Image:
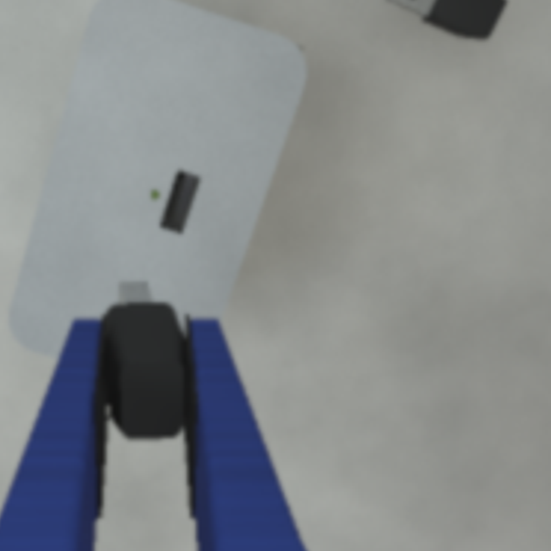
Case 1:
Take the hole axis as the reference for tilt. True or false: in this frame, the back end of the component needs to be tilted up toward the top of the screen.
True
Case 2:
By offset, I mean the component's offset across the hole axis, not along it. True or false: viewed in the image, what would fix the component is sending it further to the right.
True
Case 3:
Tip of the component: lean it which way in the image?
Right
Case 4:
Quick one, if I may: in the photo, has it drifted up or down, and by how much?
Down, 10 mm
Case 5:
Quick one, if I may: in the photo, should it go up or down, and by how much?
Up, 10 mm
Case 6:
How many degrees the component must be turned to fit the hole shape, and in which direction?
17° clockwise
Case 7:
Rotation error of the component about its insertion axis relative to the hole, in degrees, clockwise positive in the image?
-17
